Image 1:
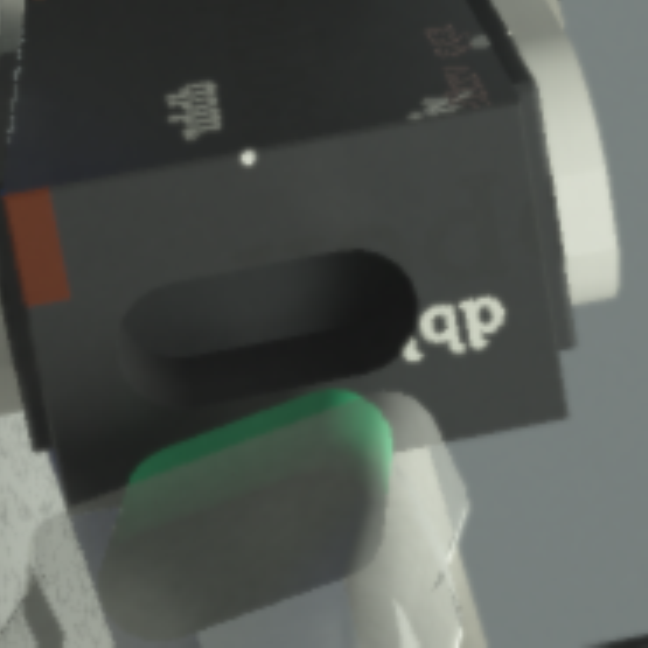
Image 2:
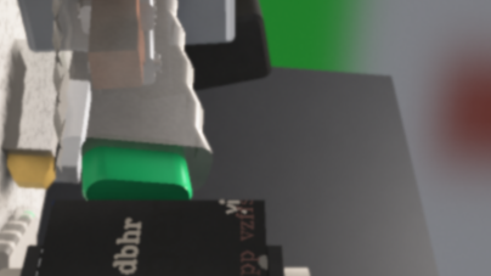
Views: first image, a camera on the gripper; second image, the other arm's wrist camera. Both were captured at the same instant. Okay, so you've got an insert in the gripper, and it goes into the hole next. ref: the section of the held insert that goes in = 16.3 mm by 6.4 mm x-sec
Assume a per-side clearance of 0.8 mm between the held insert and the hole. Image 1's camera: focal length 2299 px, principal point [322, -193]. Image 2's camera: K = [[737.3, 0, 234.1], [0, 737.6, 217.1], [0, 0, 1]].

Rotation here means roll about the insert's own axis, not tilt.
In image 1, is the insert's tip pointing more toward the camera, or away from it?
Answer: away
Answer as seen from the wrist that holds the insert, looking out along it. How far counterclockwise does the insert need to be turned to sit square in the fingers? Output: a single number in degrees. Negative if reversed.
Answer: -15
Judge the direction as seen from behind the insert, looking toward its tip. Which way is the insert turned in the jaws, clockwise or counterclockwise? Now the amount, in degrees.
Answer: counterclockwise, 15 degrees
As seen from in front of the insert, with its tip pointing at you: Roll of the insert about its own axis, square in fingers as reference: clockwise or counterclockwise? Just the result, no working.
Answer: clockwise
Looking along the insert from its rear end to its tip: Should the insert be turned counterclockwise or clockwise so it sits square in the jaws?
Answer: clockwise
